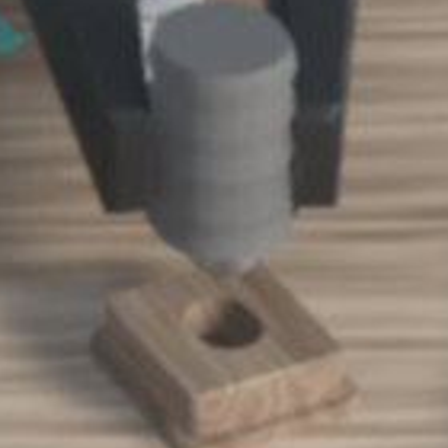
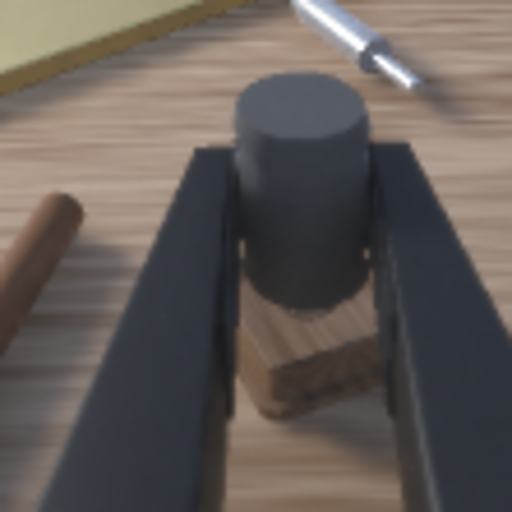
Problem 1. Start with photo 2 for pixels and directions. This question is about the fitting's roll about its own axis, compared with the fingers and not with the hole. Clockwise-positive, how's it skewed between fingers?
-24°
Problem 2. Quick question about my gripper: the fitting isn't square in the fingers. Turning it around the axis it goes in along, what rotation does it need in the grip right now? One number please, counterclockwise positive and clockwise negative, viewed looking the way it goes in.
-24°
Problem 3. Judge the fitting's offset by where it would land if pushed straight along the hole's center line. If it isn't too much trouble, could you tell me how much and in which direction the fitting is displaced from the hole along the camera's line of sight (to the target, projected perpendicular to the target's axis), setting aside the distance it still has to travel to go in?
7.2 mm toward the camera
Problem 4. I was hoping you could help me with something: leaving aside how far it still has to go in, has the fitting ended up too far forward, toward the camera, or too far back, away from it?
forward
